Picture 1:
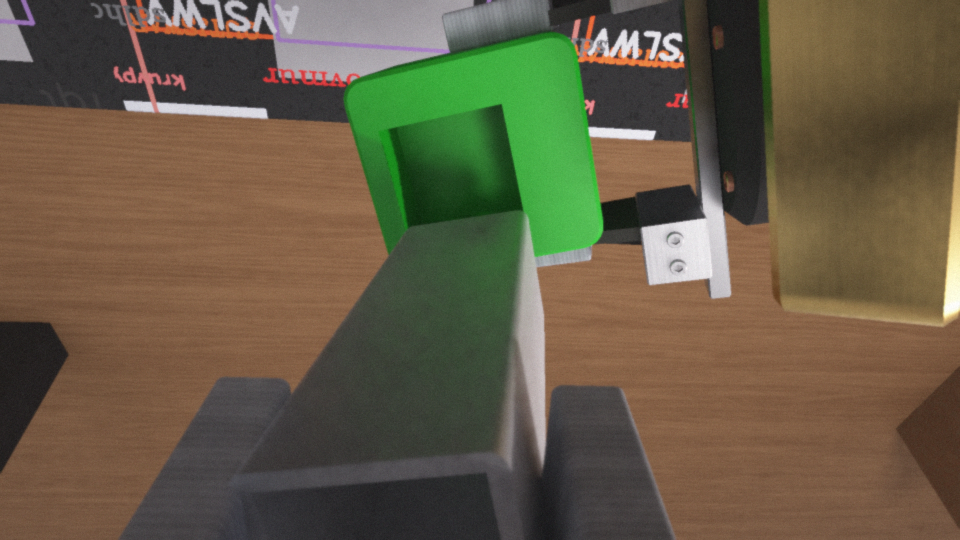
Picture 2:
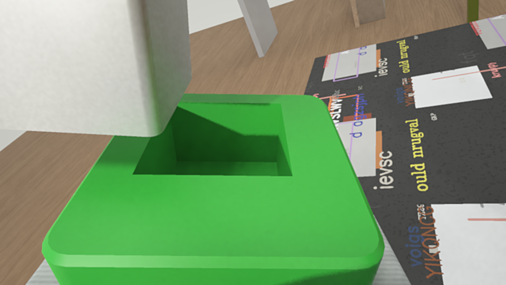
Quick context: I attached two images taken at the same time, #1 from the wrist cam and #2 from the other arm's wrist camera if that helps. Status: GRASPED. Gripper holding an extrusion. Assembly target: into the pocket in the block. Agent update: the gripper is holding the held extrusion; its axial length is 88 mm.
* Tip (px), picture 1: (475, 276)
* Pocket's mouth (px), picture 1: (453, 179)
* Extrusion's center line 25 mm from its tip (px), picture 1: (463, 321)
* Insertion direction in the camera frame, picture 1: [0.06, -0.37, 0.93]
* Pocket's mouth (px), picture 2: (219, 132)
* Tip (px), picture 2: (109, 96)
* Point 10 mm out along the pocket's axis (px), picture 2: (217, 92)
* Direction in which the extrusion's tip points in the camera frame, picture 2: [-0.04, 0.85, 0.53]
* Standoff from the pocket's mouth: 9.2 mm
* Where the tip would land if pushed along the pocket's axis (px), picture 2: (118, 133)
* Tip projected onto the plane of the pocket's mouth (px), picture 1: (477, 262)
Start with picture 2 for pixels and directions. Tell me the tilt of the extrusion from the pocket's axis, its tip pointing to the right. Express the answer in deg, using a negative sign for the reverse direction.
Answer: -2
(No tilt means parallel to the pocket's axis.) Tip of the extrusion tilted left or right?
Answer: Left
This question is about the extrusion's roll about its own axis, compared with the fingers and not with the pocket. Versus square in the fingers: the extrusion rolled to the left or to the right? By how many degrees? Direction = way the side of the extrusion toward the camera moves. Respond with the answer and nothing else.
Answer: Right, 13 deg
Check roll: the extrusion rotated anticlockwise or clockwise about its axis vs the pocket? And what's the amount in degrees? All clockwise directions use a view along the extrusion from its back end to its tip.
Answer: Clockwise, 2 deg
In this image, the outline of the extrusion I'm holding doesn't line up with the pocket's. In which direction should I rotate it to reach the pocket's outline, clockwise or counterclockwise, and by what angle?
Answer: Counterclockwise, 2°.
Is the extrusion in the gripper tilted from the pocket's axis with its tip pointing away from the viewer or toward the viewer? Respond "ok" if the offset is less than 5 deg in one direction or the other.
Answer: ok
